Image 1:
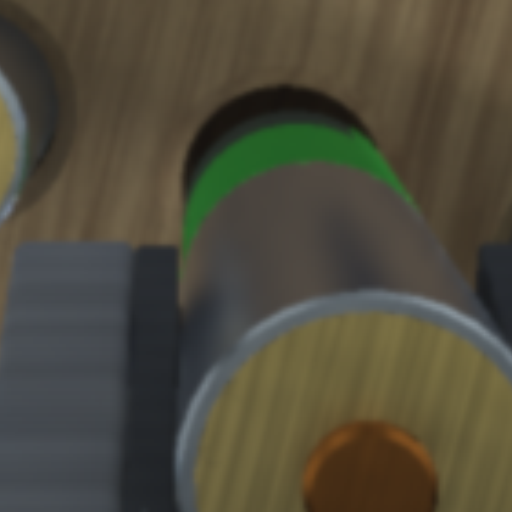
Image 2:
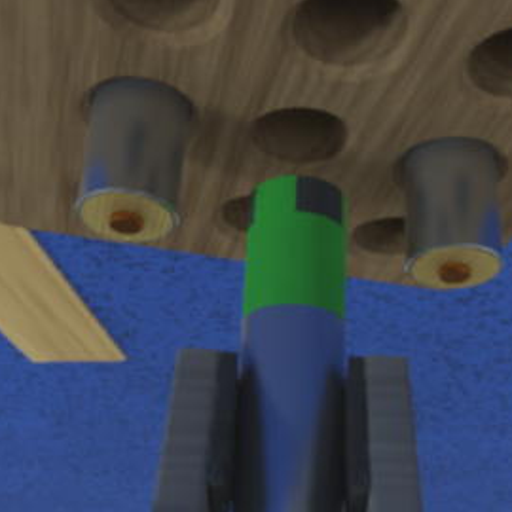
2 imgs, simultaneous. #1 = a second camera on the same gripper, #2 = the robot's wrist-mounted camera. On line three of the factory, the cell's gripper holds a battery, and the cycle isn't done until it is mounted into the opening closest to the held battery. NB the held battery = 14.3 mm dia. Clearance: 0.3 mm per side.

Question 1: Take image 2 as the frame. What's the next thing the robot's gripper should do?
It's lined up and straight, so guide it straight in.
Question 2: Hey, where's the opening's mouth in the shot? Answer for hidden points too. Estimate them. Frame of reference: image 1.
[284, 190]
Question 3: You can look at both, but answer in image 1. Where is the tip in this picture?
[292, 217]
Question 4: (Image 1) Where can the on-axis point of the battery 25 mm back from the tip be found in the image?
[319, 312]
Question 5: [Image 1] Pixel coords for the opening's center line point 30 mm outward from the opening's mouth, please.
[313, 290]
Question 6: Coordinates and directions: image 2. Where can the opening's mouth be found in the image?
[299, 144]
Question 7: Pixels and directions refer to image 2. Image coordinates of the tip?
[297, 200]
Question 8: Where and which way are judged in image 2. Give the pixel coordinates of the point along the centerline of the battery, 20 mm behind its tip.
[293, 323]
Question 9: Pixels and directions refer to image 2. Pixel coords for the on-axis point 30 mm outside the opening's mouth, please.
[293, 322]
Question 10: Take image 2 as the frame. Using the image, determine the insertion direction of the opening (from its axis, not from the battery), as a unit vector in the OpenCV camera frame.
[0.05, -0.90, 0.43]
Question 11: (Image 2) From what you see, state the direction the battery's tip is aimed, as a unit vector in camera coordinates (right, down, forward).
[0.05, -0.90, 0.43]
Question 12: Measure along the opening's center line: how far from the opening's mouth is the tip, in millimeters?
10.0 mm
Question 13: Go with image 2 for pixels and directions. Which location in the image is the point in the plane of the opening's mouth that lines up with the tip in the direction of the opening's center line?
[299, 144]
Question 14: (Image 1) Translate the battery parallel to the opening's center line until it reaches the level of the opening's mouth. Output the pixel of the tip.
[284, 190]
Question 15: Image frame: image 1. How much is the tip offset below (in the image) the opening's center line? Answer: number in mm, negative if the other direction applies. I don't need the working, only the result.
0.0
